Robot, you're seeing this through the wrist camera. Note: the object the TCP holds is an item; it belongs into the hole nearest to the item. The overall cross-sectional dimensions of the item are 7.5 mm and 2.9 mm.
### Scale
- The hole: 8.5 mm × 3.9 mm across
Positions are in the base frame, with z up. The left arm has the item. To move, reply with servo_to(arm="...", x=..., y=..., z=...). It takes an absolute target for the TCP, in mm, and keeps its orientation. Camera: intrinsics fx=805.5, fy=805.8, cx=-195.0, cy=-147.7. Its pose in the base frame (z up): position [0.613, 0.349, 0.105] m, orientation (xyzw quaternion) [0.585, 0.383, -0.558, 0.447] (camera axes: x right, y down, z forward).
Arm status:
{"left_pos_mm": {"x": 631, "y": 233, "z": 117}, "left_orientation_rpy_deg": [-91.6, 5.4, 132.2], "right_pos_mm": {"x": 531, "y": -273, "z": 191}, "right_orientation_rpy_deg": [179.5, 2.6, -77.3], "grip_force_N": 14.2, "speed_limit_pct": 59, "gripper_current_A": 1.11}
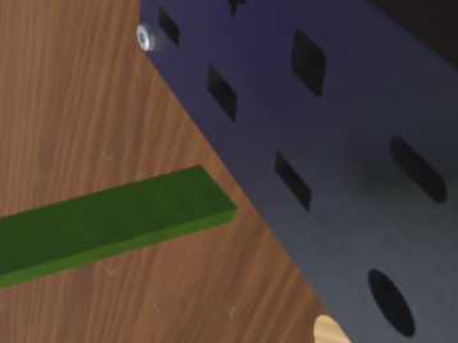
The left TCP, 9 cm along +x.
servo_to(arm="left", x=721, y=233, z=117)
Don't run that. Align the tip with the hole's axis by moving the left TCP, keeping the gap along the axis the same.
servo_to(arm="left", x=630, y=234, z=117)
